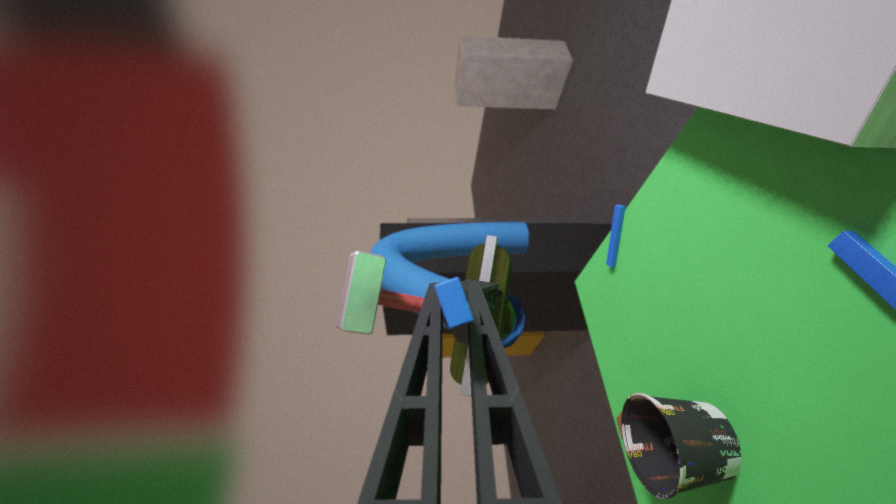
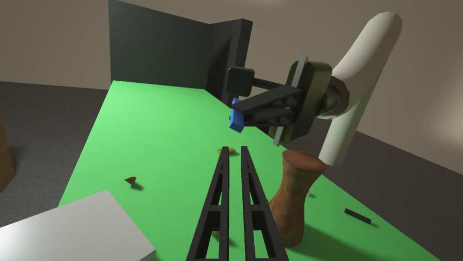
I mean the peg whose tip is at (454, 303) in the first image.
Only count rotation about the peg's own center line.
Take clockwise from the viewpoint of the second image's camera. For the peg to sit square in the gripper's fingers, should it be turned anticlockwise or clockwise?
Anticlockwise

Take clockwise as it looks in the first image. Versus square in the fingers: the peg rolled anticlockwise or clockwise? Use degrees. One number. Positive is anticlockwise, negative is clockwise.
18

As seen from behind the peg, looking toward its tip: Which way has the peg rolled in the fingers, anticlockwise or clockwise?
Anticlockwise
